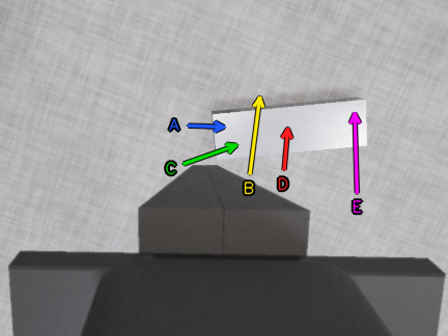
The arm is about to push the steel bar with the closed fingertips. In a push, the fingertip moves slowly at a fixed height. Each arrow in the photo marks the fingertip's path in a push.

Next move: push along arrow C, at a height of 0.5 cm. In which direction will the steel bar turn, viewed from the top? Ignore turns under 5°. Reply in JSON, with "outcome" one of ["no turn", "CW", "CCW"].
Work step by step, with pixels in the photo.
The push goes from [184, 163] to [236, 145].
In the photo, it goes mostly right.
The center of mass is at [287, 128].
The push's line passes through the center of mass.
Pushing right, through the center of mass, slides it with almost no turn.
Answer: {"outcome": "no turn"}
